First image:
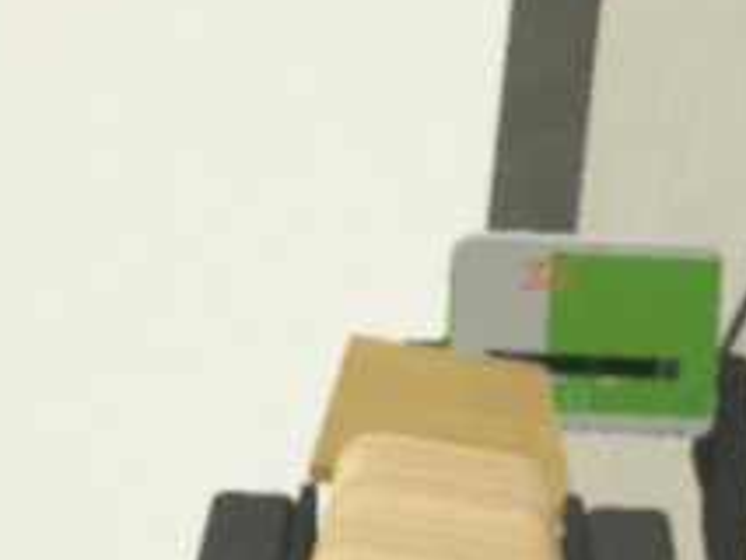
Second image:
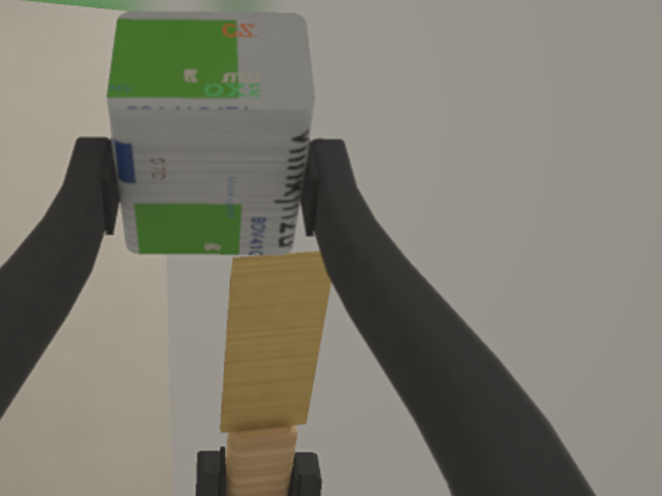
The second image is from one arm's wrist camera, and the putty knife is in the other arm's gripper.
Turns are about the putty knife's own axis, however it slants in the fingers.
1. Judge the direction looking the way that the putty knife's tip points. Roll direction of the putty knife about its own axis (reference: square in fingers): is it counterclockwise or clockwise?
clockwise
